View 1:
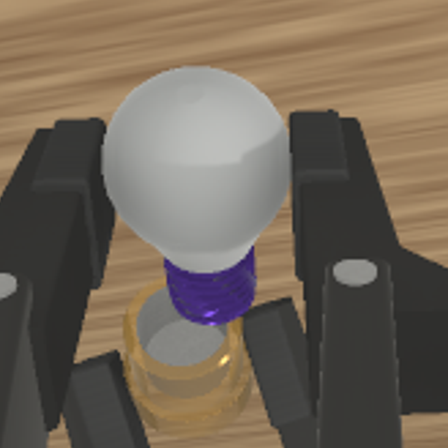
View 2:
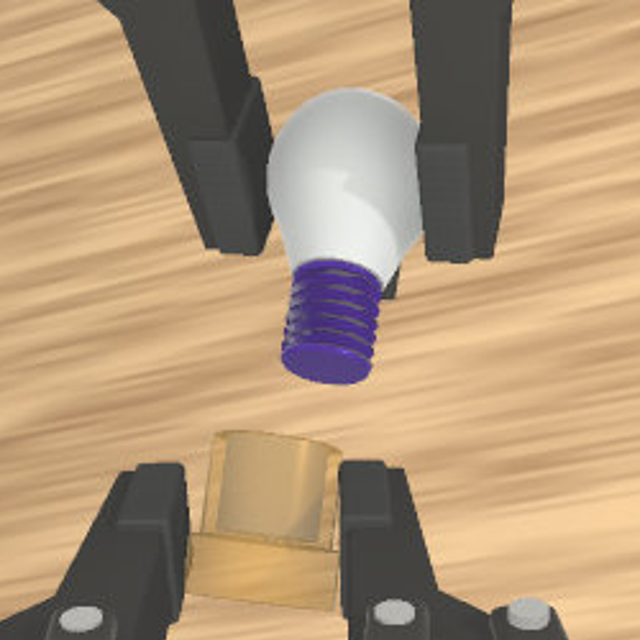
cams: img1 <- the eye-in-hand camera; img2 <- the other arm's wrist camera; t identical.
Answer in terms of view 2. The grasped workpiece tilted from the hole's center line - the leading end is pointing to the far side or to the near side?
near side
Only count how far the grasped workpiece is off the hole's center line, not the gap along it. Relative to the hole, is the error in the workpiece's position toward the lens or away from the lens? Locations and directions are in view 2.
Toward the lens
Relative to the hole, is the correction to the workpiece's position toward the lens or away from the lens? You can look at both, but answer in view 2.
Away from the lens
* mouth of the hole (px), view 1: (182, 324)
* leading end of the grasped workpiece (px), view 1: (213, 292)
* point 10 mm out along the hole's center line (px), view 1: (177, 296)
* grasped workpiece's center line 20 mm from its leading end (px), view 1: (203, 209)
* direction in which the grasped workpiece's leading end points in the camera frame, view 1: [-0.01, 0.63, 0.78]
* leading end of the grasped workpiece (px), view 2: (325, 368)
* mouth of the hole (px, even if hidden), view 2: (278, 443)
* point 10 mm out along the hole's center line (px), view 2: (287, 376)
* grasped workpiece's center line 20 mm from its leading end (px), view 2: (343, 243)
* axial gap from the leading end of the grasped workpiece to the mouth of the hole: 12 mm
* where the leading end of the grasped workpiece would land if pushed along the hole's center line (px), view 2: (315, 446)
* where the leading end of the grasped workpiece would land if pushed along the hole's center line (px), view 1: (216, 323)
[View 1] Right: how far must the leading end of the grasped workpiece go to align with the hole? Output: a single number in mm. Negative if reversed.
-6
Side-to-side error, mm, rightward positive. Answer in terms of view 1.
6 mm
